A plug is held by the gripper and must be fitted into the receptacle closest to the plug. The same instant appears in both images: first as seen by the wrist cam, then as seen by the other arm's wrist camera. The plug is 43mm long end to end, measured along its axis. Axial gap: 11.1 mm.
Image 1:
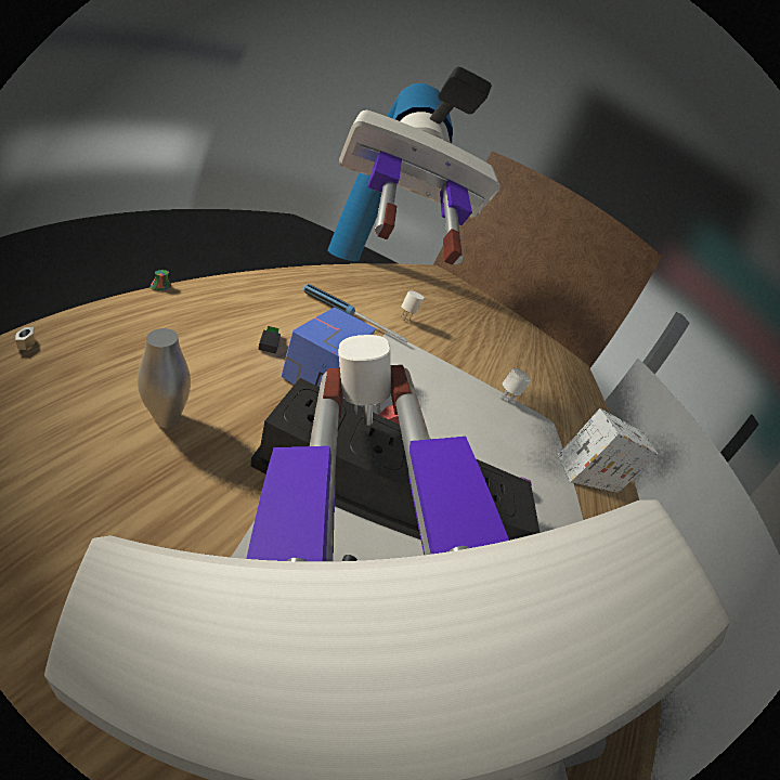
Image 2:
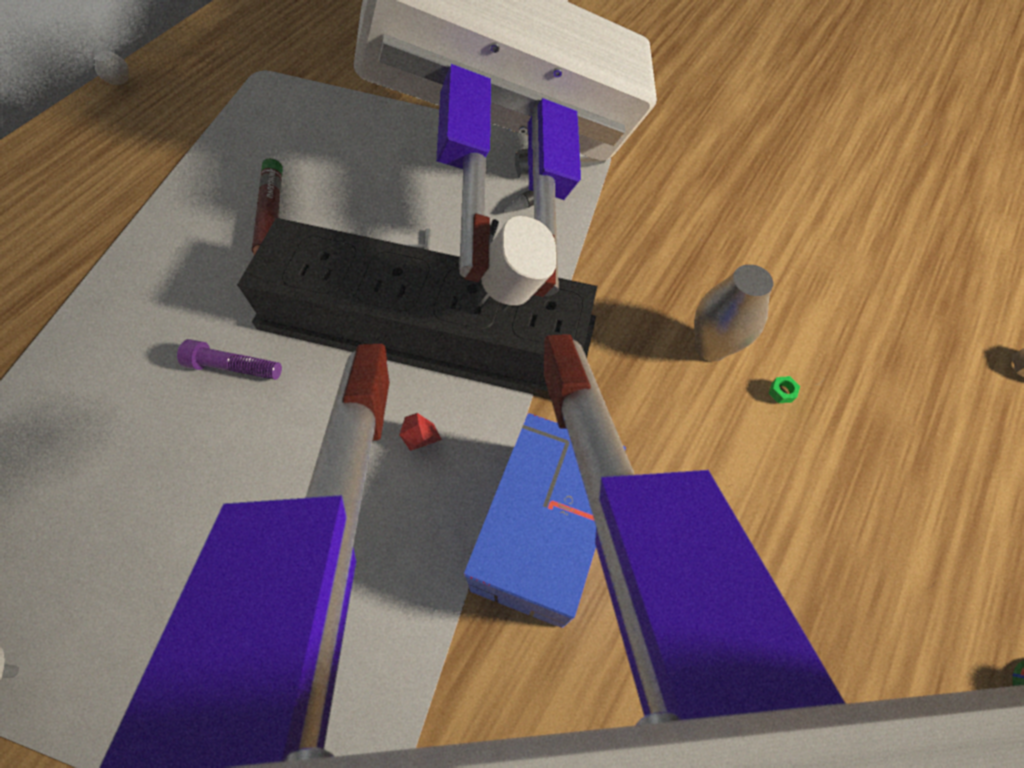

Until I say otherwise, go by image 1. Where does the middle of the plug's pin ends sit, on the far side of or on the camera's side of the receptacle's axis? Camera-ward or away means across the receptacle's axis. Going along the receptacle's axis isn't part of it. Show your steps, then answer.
Image 1: bottom at (368, 416), receptacle at (380, 442)
Image 2: bottom at (491, 293), receptacle at (469, 297)
Let g be the gap along the axis, d the offset away from image 1's camera, and s the offset to the right in image 1
s ≈ -12.7 mm
In image 1 it looks 8.9 mm out along the axis: 0.74 g + 0.67 d + 0.03 s = 8.9
In image 2 it looks 0.8 mm out along the axis: 0.59 g - 0.73 d + 0.36 s = 0.8
Solving: g = 11.1 mm, d = 1.6 mm
=> Far side

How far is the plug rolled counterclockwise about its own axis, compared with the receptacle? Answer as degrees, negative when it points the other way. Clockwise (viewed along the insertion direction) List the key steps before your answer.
Across its bottom, its midline runs from (355, 417) to (380, 416)
Matched to the receptacle, that would run from (355, 415) to (380, 418)
So it's rolled about 16° counterclockwise
=> +16

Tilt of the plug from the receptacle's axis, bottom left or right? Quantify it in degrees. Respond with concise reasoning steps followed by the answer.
Bottom at (368, 416)
30 mm back along its center line: (365, 369)
If it were straight, that would be at (389, 375)
The difference has a component of 23.8 px left
At about 1.98 px/mm, that's 23.8 / 1.98 = 12.0 mm
Its rear end leans asin(12.0 / 30) = 24° that way, so its bottom points right
=> Right, 24°

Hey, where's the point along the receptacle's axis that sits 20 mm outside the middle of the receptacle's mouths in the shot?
(394, 418)

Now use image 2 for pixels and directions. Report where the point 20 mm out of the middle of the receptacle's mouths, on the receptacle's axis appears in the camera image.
(467, 272)

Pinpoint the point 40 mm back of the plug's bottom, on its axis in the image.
(527, 249)

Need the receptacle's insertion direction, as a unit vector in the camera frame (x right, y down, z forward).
[-0.01, 0.46, 0.89]

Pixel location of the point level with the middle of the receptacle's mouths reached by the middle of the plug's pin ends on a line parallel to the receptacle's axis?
(492, 307)

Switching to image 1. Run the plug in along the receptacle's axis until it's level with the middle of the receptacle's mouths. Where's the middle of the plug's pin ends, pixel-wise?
(361, 430)
